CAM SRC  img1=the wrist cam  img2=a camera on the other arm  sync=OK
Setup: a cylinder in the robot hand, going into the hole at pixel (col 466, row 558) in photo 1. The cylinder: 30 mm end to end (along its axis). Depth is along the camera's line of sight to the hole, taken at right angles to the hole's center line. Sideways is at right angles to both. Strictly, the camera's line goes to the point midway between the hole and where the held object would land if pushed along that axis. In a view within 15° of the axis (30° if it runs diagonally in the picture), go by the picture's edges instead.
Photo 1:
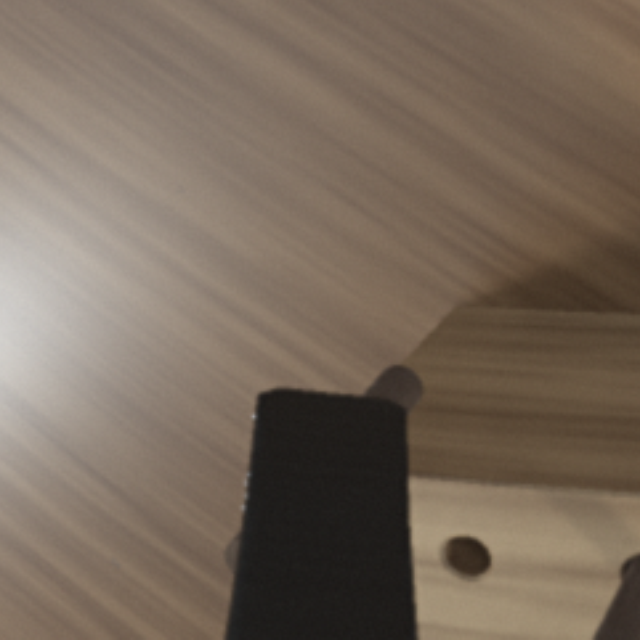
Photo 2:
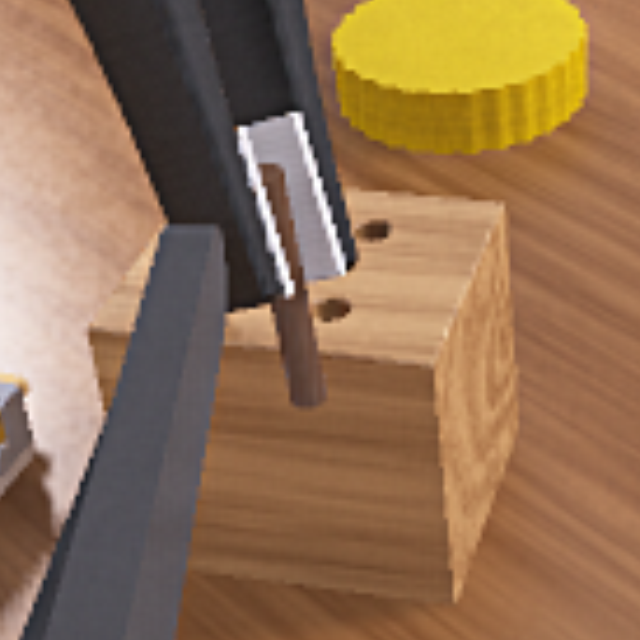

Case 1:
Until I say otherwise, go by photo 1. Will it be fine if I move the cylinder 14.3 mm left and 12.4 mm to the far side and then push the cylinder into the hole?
Not yet. That move goes the wrong way. Tilt the cylinder's back end 2 degrees left and 2 degrees to the far side, pivoting on its tip. Move the cylinder 14.3 mm right and 12.4 mm to the far side. Then guide it straight in.
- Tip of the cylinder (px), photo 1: (401, 386)
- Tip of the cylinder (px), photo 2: (309, 397)
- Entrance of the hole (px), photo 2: (330, 308)
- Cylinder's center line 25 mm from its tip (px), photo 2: (271, 210)
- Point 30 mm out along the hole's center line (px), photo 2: (303, 92)
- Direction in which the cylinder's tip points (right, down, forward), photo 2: [0.10, 0.85, 0.52]
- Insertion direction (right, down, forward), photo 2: [0.04, 0.85, 0.52]
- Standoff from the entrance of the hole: 1.4 mm
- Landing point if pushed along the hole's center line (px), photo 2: (310, 407)
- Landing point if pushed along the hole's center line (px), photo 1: (407, 379)
